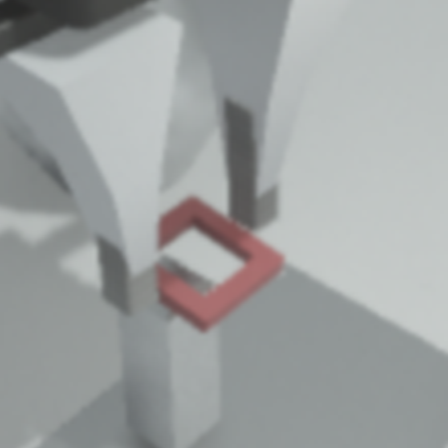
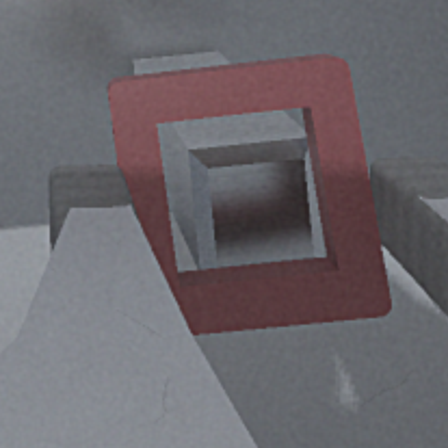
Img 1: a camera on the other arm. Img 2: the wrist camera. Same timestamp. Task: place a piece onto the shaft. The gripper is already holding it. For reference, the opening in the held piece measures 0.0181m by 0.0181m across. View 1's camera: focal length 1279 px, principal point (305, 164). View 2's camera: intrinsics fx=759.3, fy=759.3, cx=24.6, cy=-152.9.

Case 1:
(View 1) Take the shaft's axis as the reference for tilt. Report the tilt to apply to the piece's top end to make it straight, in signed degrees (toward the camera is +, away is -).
-2.6°

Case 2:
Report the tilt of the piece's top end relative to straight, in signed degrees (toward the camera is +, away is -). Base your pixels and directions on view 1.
+2.6°

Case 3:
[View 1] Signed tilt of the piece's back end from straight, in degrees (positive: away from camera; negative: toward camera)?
-2.6°

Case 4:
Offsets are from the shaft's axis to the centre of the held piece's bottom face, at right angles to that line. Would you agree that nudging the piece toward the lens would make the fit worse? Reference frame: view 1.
Yes

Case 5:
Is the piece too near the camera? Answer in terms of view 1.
Yes

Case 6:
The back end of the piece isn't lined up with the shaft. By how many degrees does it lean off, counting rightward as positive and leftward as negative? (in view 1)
+8.3°

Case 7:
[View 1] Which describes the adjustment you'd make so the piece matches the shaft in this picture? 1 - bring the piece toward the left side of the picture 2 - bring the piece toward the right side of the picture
1

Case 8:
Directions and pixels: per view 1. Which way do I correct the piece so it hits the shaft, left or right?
left

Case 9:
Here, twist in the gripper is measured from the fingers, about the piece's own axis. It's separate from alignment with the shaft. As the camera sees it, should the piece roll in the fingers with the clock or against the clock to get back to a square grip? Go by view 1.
with the clock

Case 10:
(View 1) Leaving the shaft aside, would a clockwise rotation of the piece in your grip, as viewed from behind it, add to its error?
No

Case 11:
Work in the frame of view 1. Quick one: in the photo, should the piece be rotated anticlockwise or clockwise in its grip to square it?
It should be rotated clockwise in its grip.
